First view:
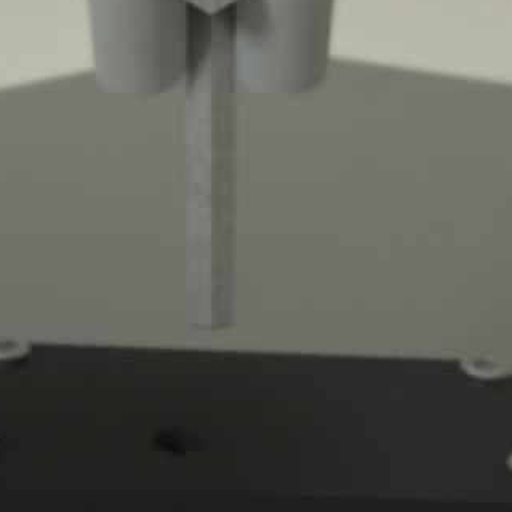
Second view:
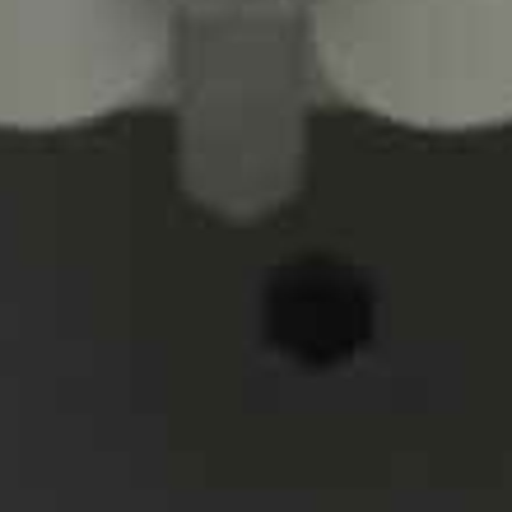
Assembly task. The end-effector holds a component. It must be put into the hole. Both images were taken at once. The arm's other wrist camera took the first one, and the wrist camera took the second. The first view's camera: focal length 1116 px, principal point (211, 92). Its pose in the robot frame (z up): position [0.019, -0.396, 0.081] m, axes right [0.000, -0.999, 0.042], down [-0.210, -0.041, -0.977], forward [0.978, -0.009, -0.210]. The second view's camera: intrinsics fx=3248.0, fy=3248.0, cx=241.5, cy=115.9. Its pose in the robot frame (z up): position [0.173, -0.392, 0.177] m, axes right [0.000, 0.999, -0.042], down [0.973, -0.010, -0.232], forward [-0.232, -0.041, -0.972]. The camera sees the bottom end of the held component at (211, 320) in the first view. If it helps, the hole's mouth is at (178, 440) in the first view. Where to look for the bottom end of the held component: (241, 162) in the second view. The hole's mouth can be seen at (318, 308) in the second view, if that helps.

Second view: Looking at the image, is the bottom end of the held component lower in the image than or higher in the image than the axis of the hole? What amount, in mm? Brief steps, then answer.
Tip at (241, 162), hole at (318, 308)
Gap along the axis ≈ 17.5 mm
Pushed straight in, it lands at (255, 235)
Its miss has a component of 73.4 px toward the top of the picture
Scale that way ≈ 18.9 px/mm
Offset = 73.4 / 18.9 = 3.9 mm
Answer: 3.9 mm higher
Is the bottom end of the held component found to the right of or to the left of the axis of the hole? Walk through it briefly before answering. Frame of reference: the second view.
Tip at (241, 162), hole at (318, 308)
Gap along the axis ≈ 17.5 mm
Pushed straight in, it lands at (255, 235)
Its miss has a component of 62.7 px left
Scale that way ≈ 19.2 px/mm
Offset = 62.7 / 19.2 = 3.3 mm
Answer: Left
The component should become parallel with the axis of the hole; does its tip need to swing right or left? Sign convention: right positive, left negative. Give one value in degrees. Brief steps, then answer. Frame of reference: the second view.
Tip at (241, 162)
20 mm back along its center line: (241, 58)
If it were straight, that would be at (220, 56)
The difference has a component of 20.7 px right
At about 24.36 px/mm, that's 20.7 / 24.36 = 0.8 mm
Its upper end leans asin(0.8 / 20) = 2° that way, so its tip points left
Answer: +2
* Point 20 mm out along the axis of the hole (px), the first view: (184, 285)
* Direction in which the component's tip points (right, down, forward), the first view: [0.00, 0.98, 0.21]
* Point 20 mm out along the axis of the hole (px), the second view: (310, 232)
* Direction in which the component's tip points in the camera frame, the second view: [0.00, 0.23, 0.97]
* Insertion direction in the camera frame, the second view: [0.04, 0.23, 0.97]
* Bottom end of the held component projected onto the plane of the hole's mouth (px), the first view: (204, 458)
